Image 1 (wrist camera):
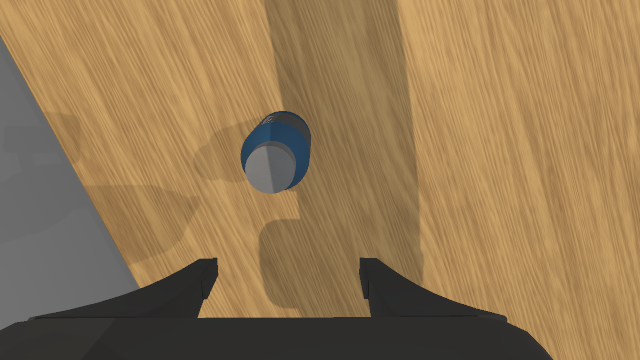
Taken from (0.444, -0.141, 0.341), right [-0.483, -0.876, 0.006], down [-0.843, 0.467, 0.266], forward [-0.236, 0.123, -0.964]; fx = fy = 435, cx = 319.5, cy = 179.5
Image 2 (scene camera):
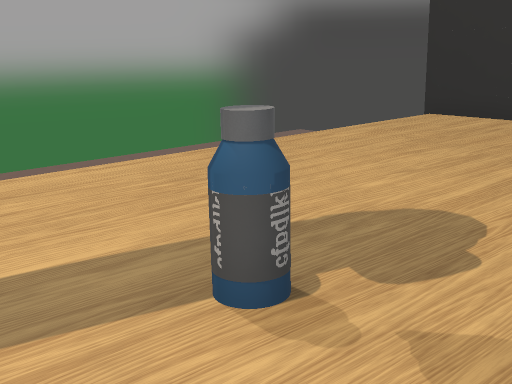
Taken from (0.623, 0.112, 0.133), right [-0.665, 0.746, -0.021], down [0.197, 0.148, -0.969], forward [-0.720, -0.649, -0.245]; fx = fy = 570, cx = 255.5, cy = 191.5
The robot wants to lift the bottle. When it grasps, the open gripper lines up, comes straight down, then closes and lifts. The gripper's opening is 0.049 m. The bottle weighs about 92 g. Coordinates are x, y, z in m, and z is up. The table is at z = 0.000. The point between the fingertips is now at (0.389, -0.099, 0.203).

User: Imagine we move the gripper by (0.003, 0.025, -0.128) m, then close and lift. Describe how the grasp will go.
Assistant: It slips out as the fingers close.

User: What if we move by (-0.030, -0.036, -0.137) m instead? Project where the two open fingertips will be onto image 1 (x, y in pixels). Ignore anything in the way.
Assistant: (334, 183) and (408, 182)

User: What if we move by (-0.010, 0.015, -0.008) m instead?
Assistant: (204, 294) and (335, 294)

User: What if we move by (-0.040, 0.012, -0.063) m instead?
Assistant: (268, 282) and (363, 282)

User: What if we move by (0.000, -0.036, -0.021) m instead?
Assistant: (310, 199) and (438, 199)

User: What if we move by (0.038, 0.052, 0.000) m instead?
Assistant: (30, 245) and (174, 244)

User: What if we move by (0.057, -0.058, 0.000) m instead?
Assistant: (280, 28) and (444, 28)

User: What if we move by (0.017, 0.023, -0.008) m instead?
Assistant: (144, 247) and (279, 246)

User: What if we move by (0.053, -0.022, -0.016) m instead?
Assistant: (200, 96) and (341, 96)
